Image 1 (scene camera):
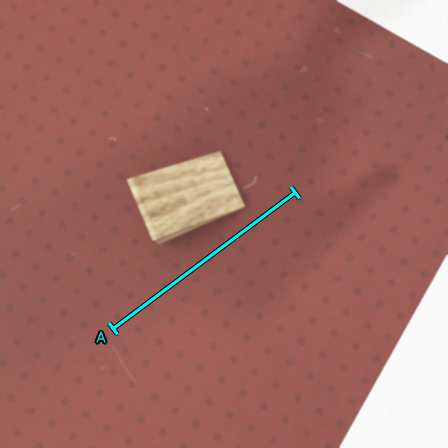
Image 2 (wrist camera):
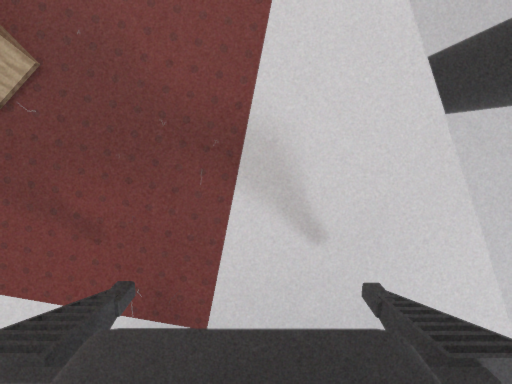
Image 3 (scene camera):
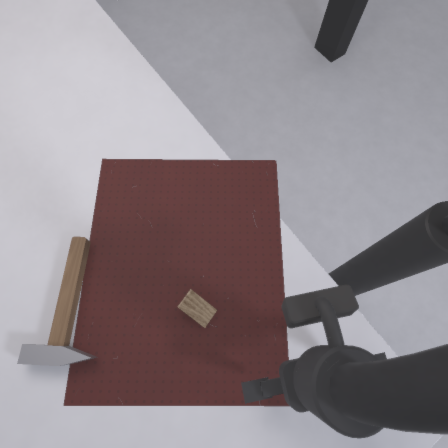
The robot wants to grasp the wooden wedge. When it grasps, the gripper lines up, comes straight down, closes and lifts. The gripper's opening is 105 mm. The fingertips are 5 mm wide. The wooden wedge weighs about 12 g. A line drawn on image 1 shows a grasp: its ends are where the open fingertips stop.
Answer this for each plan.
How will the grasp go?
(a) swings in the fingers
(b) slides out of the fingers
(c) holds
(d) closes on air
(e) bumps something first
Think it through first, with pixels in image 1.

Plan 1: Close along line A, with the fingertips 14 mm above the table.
Open fingertips: (113, 328) and (295, 192)
Way in: clear.
Between the pads: nothing. They close 13 mm to the side of it.
Answer: d
